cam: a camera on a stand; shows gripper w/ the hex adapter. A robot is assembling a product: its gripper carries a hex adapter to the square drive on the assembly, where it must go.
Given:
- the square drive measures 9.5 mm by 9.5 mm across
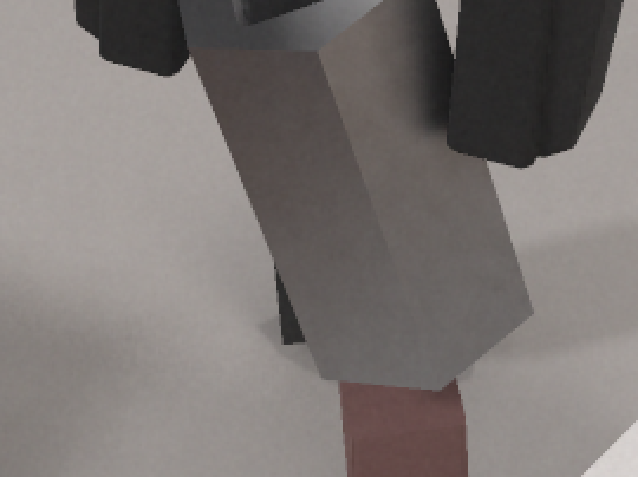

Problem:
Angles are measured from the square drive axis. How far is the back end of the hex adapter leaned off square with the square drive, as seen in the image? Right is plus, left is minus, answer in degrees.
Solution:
-11.4°
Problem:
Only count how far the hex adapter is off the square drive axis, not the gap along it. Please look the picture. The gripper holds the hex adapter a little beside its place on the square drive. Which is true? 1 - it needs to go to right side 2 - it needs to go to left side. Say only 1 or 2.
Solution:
2
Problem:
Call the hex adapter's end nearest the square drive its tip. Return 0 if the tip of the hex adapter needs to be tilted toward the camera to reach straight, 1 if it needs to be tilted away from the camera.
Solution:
0
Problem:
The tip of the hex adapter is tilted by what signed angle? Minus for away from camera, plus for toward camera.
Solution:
-2.1°
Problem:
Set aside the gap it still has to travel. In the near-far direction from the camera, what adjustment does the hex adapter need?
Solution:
Move it nearer the camera.
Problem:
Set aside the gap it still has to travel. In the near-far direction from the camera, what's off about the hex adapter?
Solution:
It's too far from the camera.
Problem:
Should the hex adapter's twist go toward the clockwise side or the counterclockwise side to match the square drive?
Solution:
clockwise
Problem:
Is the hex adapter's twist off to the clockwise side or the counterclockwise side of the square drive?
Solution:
counterclockwise
